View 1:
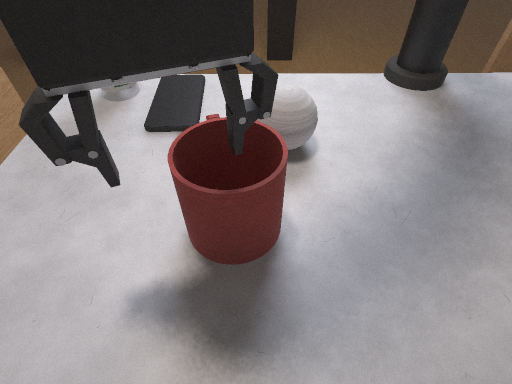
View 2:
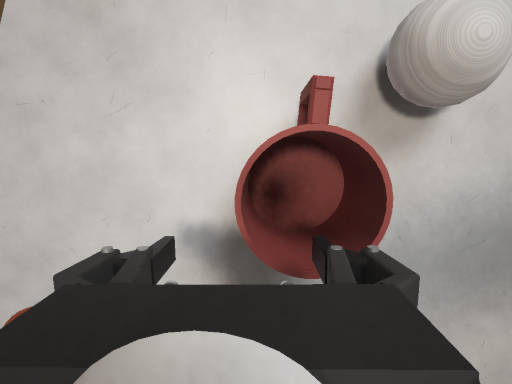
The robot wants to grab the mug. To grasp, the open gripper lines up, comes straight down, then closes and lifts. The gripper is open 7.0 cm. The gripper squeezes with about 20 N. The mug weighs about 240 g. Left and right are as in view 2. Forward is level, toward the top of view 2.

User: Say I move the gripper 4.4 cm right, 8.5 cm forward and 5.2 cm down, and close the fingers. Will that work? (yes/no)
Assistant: yes
